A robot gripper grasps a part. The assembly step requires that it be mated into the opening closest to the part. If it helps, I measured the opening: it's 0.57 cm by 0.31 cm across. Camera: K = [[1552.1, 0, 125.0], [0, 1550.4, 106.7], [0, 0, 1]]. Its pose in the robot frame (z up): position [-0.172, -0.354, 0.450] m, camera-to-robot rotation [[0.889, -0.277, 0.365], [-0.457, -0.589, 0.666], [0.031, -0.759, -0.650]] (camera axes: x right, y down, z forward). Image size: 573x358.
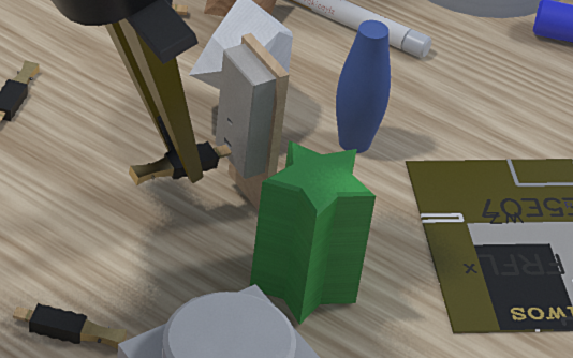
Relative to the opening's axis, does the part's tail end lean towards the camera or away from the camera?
Towards

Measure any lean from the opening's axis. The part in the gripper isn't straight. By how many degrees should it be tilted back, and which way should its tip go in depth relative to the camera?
3°, tip toward the camera

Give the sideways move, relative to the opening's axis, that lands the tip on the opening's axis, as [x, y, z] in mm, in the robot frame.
[0.0, 2.7, 1.2]

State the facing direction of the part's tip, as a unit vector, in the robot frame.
[1.00, 0.00, -0.08]

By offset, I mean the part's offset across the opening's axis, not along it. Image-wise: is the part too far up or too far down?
Too far down

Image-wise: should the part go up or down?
Up

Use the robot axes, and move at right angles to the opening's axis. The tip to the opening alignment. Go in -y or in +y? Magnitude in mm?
+y, 2.7 mm

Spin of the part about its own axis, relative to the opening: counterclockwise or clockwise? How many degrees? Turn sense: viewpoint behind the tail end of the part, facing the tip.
Can't tell exactly from this view: probably between 13 degrees clockwise and 26 degrees counterclockwise. I'd look again from closer, or from another side.

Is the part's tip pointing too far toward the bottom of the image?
Yes

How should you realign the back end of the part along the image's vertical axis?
Tilt it down

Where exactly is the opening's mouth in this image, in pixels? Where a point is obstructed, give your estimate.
(227, 143)

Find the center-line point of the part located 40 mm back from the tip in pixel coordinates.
(141, 173)

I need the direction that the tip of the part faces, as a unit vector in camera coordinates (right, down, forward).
[0.89, -0.21, 0.41]

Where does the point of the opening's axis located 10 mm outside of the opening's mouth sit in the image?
(206, 150)

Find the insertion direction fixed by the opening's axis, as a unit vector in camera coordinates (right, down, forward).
[0.89, -0.28, 0.36]

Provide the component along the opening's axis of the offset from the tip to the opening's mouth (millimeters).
1.0 mm

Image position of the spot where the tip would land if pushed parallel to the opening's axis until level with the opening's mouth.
(230, 149)

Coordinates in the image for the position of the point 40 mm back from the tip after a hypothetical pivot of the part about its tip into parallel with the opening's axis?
(140, 179)

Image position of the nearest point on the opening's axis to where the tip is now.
(225, 144)
